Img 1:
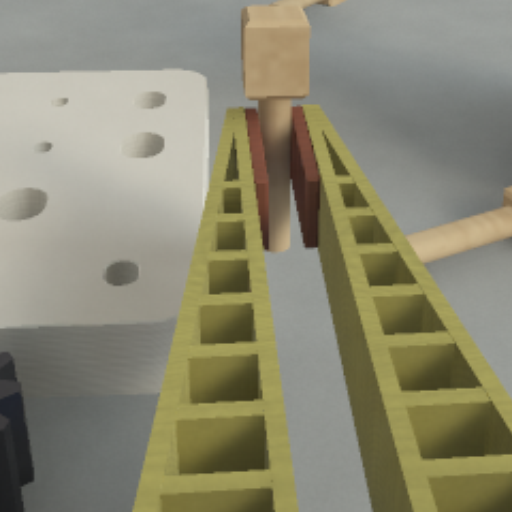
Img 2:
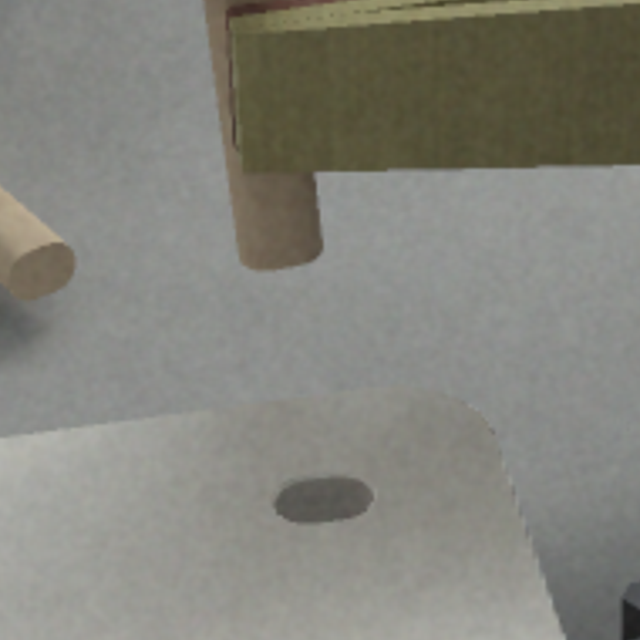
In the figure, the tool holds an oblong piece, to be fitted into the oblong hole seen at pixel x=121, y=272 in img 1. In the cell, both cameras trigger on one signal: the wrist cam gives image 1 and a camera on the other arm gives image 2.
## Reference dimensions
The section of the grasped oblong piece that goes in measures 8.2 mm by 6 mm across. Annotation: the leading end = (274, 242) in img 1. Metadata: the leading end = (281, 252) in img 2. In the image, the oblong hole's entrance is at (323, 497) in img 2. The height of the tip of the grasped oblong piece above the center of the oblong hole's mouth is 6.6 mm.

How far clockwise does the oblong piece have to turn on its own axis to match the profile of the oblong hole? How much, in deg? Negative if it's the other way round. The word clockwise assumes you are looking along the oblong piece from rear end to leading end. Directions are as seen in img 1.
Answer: +2

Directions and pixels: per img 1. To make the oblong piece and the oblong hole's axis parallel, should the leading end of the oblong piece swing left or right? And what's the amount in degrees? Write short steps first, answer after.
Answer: Leading end at (274, 242)
30 mm back along its center line: (274, 100)
If it were straight, that would be at (274, 103)
The difference has a component of 0.7 px right
At about 5.4 px/mm, that's 0.7 / 5.4 = 0.1 mm
Its rear end leans asin(0.1 / 30) = 0° that way
So: 0°

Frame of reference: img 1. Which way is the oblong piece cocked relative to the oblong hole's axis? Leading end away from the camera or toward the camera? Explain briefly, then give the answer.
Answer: Leading end at (274, 242)
30 mm back along its center line: (274, 100)
If it were straight, that would be at (274, 103)
The difference has a component of 2.6 px away from the camera
At about 2.22 px/mm, that's 2.6 / 2.22 = 1.2 mm
Its rear end leans asin(1.2 / 30) = 2° that way, so its leading end points toward the camera
So: toward

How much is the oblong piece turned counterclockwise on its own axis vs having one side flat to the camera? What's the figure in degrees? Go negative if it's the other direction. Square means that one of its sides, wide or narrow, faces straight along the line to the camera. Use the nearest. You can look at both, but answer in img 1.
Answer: +5
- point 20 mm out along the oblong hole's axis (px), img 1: (114, 184)
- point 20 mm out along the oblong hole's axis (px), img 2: (309, 307)
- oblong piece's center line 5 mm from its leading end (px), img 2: (275, 206)
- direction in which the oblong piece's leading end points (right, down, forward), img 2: [0.09, 0.75, 0.65]
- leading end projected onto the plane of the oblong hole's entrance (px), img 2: (286, 311)
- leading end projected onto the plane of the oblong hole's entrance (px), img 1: (274, 270)
